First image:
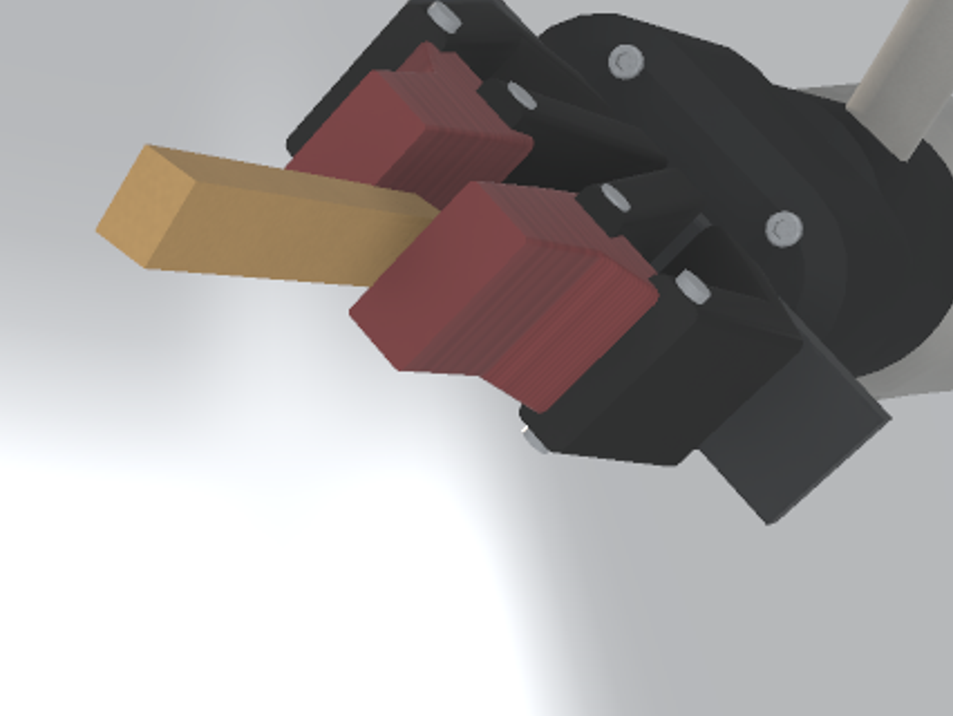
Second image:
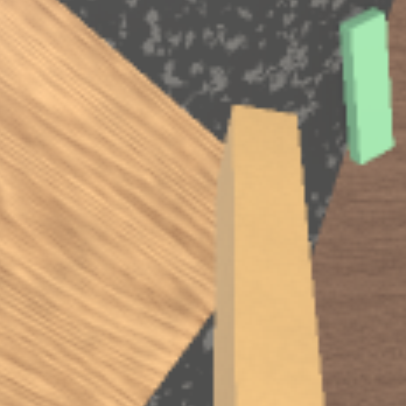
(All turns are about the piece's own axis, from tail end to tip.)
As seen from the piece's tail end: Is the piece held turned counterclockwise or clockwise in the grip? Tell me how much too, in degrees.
clockwise, 12 deg
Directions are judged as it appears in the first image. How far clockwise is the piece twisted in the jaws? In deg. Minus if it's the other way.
-12
